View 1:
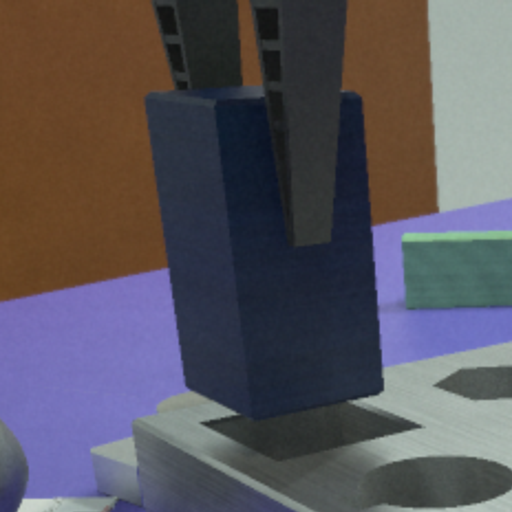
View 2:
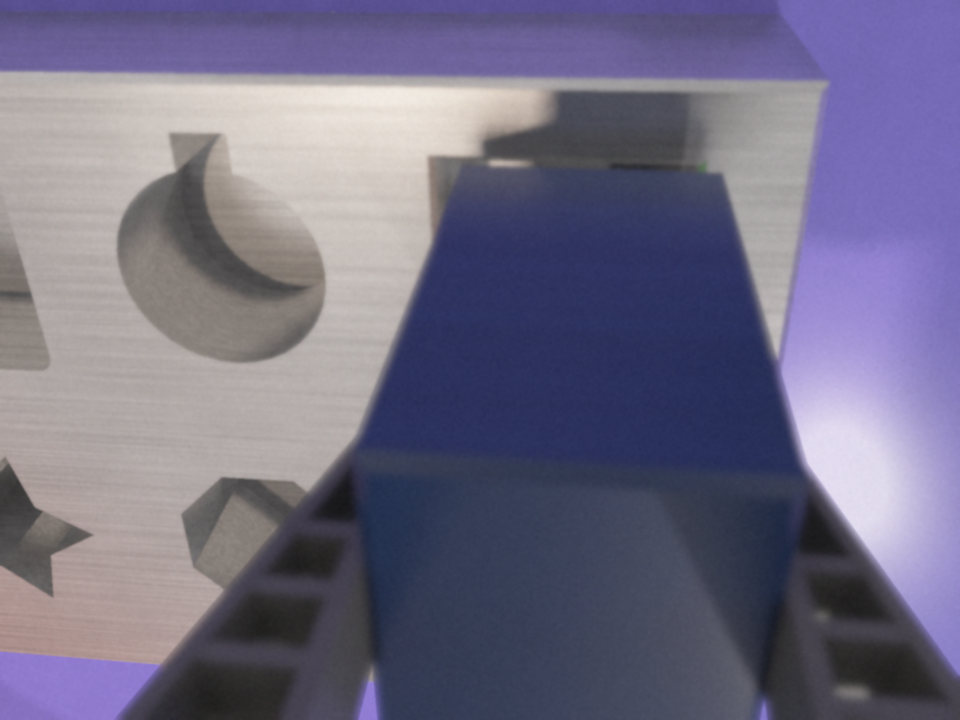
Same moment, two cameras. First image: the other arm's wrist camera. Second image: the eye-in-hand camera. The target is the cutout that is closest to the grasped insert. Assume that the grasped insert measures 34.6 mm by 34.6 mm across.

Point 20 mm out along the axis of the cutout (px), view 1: (302, 342)

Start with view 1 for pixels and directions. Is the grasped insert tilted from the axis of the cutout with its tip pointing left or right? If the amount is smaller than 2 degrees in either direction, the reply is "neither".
neither
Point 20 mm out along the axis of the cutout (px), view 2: (555, 349)

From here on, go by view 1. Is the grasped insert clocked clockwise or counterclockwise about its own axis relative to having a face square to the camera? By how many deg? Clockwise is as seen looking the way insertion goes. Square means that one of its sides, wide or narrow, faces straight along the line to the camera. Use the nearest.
Counterclockwise, 27 degrees

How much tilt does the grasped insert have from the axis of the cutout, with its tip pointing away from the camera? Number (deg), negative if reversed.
0
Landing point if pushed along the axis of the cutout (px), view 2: (585, 258)
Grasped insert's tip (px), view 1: (284, 393)
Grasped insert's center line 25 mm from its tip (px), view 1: (273, 287)
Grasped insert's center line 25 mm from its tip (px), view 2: (580, 372)
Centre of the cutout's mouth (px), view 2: (561, 283)
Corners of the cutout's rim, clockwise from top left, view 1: (203, 422), (338, 394), (419, 426), (279, 460)
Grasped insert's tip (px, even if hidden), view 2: (584, 281)
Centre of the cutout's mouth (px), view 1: (311, 424)

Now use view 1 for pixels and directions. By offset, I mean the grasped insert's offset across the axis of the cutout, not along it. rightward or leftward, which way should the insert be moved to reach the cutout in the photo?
rightward
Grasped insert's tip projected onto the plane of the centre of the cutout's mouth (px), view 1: (288, 425)
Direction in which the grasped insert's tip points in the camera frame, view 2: [0.12, -0.51, 0.85]
